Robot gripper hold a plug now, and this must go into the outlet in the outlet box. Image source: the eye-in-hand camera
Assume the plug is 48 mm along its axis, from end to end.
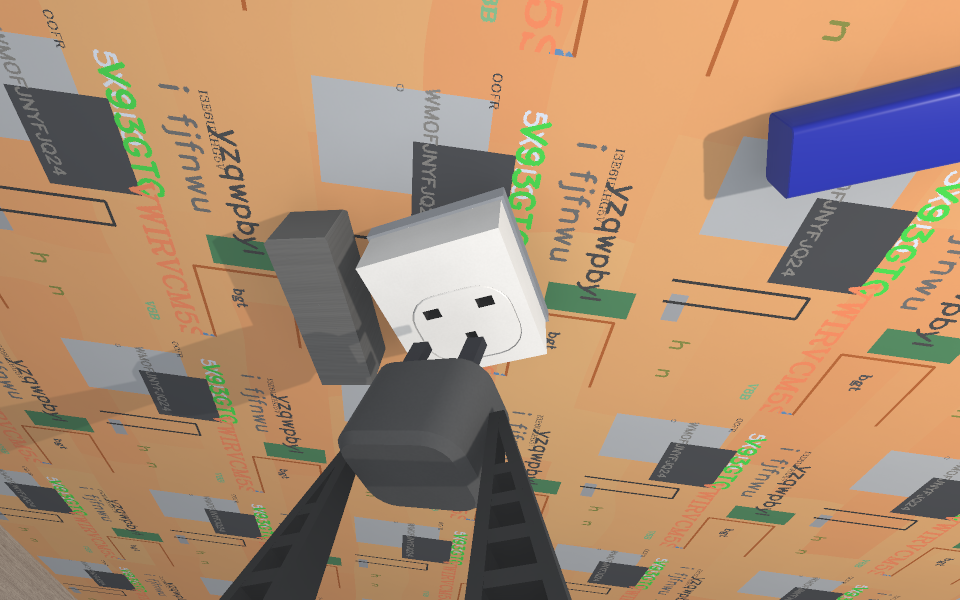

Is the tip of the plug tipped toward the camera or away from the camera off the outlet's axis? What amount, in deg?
toward, 2°
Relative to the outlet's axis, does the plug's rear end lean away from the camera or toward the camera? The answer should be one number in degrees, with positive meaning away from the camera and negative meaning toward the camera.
2
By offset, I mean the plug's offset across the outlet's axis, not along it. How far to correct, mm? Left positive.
-0.9 mm
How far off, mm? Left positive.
0.9 mm
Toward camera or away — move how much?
1.0 mm toward the camera.
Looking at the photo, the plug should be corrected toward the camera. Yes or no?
Yes
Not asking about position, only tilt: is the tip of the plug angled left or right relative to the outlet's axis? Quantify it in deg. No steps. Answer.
right, 11°
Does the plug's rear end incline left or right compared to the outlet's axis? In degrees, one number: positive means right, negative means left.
-11
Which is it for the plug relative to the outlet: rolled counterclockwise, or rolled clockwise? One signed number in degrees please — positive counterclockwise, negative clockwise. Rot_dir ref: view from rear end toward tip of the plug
0
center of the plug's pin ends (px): (459, 362)
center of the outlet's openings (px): (467, 326)
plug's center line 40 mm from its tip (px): (418, 454)
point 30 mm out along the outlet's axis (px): (458, 382)
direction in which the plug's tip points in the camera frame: [0.28, -0.60, 0.75]
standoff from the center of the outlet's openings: 19.6 mm
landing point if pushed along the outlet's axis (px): (464, 327)
